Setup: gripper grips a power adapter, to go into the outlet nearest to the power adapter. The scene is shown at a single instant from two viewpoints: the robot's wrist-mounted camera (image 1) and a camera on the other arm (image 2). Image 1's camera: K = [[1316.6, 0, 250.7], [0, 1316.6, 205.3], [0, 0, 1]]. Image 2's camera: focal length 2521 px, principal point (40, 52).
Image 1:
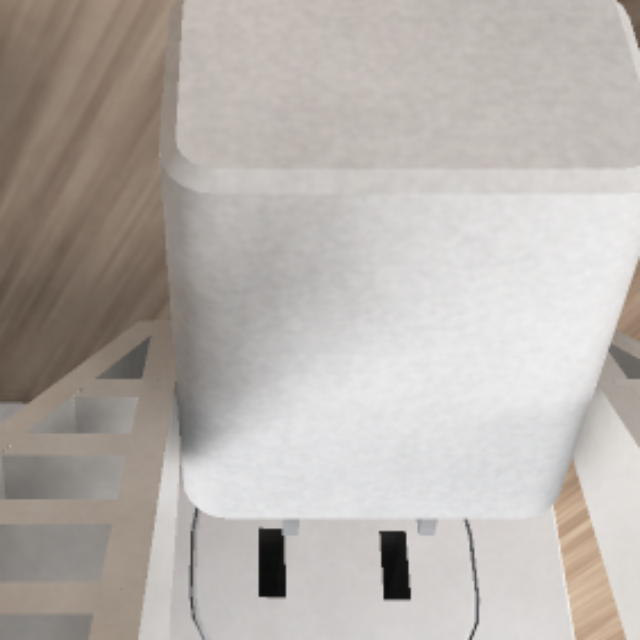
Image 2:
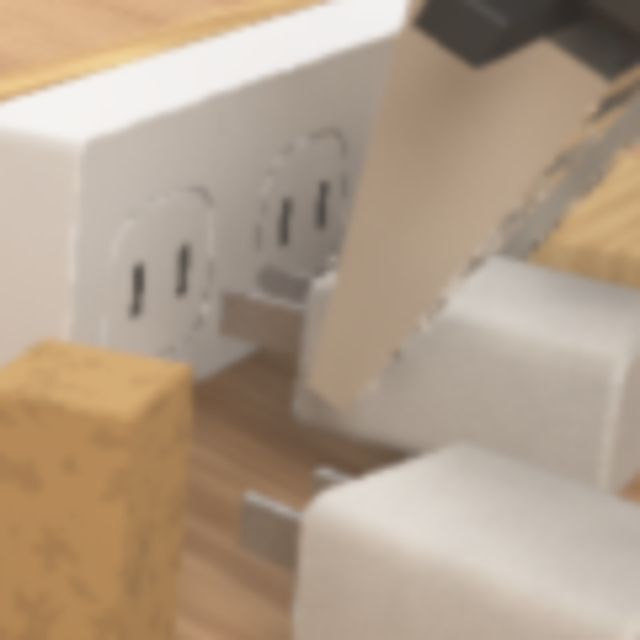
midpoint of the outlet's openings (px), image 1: (333, 563)
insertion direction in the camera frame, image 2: [-0.85, -0.16, 0.51]

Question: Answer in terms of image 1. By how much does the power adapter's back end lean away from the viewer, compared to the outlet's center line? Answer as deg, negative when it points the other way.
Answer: +2

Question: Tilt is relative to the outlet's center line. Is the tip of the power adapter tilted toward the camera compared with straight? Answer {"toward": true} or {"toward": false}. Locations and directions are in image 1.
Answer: {"toward": true}
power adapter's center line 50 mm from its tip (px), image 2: (604, 392)
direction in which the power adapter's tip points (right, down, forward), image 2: [-0.87, -0.19, 0.46]
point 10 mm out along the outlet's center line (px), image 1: (343, 518)
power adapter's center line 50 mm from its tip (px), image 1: (400, 131)
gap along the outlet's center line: 13 mm
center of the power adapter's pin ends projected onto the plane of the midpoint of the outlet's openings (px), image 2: (157, 279)
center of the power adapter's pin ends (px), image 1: (356, 507)
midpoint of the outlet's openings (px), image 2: (160, 279)
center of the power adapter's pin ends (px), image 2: (241, 298)
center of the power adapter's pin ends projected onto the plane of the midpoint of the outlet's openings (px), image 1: (343, 566)

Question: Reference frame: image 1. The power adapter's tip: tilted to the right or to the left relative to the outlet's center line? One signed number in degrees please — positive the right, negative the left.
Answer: +3

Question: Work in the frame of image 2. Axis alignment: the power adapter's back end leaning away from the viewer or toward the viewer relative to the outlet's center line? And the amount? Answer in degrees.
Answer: away, 3°
